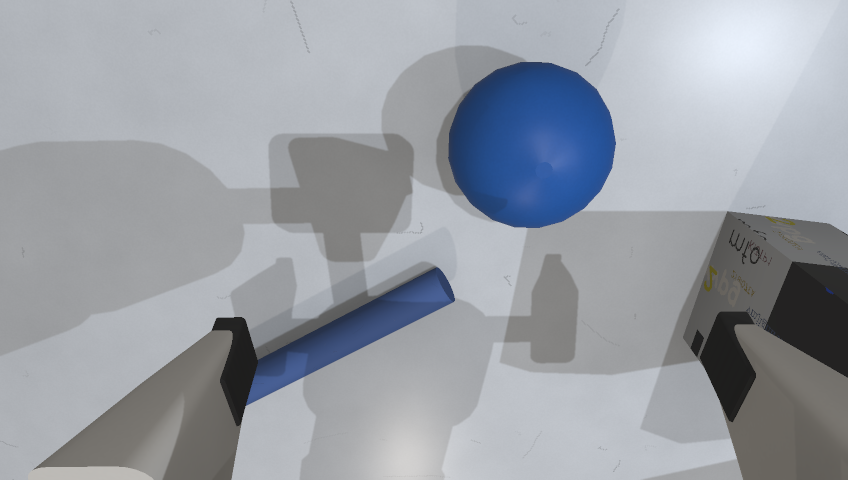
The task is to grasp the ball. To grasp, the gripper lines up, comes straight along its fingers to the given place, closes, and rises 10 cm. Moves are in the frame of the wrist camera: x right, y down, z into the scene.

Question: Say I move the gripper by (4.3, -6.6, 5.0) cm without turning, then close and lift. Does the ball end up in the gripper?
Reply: No

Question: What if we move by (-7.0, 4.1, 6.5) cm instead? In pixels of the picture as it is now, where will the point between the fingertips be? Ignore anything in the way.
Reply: (256, 425)

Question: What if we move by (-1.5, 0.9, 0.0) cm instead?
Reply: (415, 375)

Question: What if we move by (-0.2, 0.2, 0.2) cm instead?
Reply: (469, 345)

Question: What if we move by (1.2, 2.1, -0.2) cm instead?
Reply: (532, 429)
